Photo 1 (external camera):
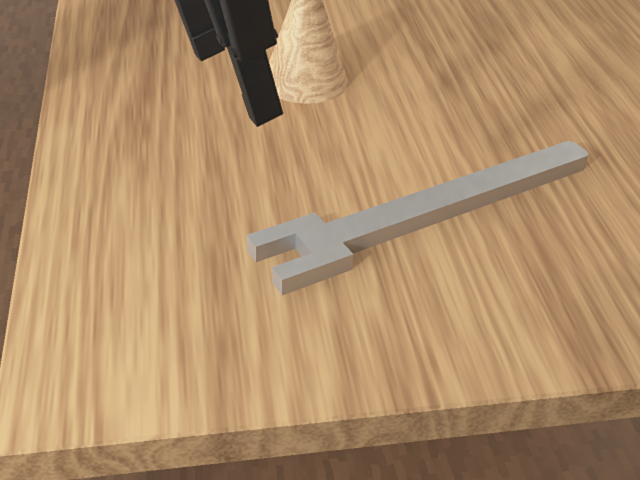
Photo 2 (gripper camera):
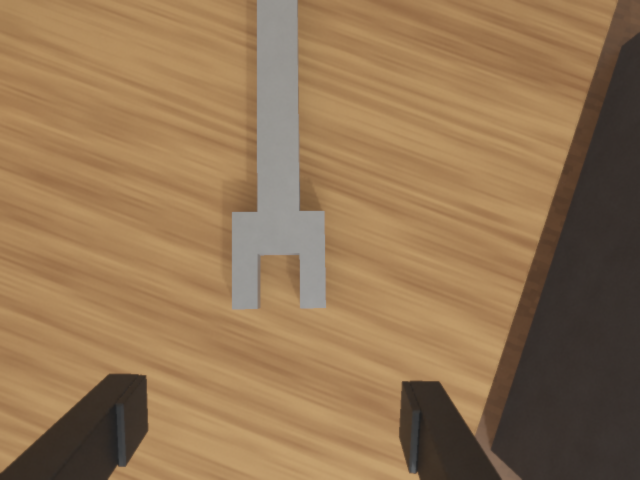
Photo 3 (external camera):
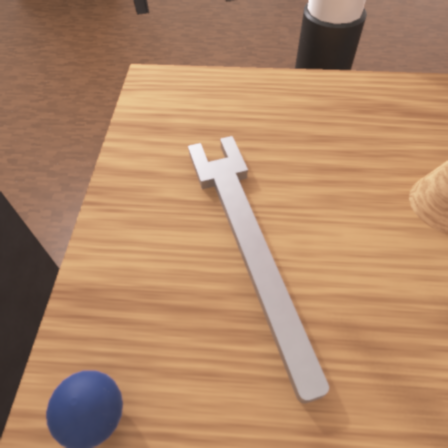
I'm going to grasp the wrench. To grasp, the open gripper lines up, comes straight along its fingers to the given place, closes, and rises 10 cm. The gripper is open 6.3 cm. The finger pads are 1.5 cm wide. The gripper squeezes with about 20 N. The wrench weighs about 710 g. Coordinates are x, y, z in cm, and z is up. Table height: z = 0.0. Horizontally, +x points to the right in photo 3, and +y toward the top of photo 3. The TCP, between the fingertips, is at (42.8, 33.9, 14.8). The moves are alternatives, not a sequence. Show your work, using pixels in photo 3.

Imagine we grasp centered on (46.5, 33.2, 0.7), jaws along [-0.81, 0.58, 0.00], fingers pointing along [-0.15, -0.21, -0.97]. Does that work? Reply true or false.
Open fingertips: (208, 129) and (255, 152)
Their height above the table: 0.7 cm
Way in: clear.
The fingers overlap it by 0.6 cm from their tips.
They meet a corner or a slope.
That's too steep for friction to hold.
Answer: false

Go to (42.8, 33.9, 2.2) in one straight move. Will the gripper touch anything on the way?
Path of the gripper's tip: (186, 5) to (197, 125)
Height above the table: 14.8 cm to 2.2 cm
Nothing is in the way.
Answer: No
